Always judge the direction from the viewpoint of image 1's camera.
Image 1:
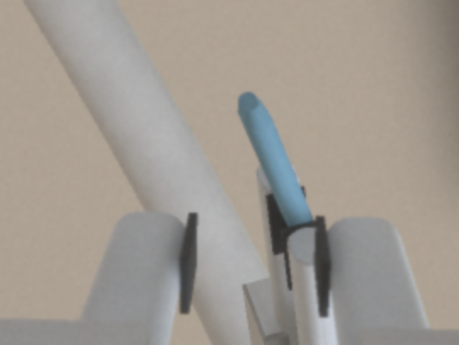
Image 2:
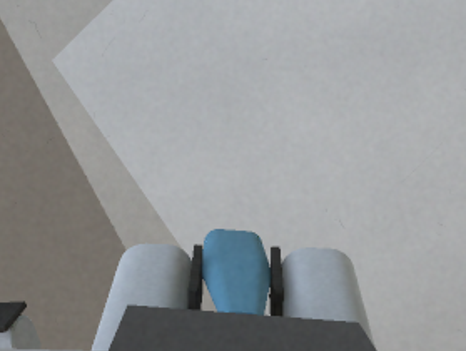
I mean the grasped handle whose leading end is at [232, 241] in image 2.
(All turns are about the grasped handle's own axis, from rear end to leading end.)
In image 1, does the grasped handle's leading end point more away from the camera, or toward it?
Toward
